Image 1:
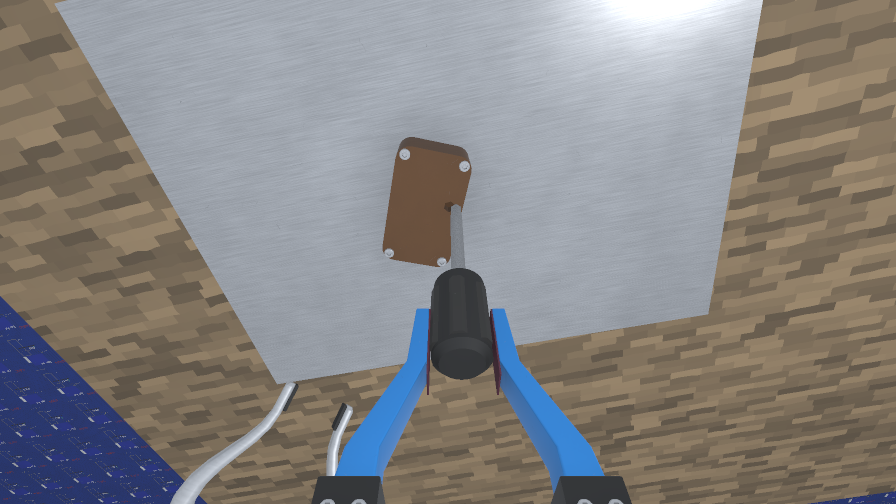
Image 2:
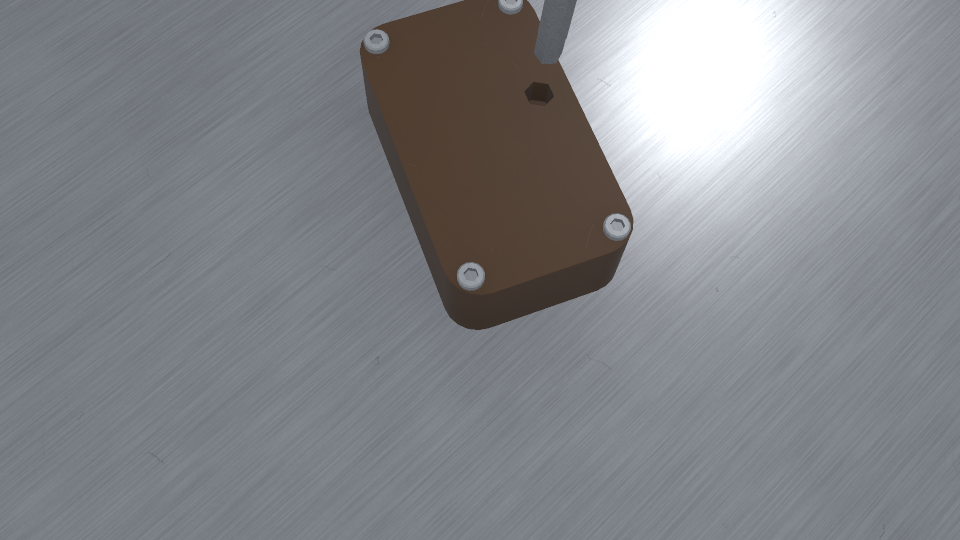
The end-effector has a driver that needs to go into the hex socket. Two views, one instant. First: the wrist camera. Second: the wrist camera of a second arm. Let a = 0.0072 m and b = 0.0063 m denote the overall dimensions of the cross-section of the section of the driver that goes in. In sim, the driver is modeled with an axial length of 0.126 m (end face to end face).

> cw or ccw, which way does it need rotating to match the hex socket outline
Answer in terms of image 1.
cw
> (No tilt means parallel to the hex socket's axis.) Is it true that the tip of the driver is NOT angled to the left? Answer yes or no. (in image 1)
yes
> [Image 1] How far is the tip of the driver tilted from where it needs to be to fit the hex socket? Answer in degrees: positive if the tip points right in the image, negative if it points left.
+2°
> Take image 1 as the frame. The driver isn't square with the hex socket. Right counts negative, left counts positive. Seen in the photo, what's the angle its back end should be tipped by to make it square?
-2°
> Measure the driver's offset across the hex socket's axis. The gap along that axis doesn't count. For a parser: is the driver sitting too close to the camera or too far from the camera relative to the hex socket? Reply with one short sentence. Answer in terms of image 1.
It is too close to the camera.
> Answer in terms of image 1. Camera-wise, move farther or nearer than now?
Farther
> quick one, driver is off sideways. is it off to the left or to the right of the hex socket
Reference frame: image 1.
to the right
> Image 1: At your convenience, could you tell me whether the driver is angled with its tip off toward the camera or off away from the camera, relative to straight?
Toward
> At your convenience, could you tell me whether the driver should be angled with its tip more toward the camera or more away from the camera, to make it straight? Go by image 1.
Away
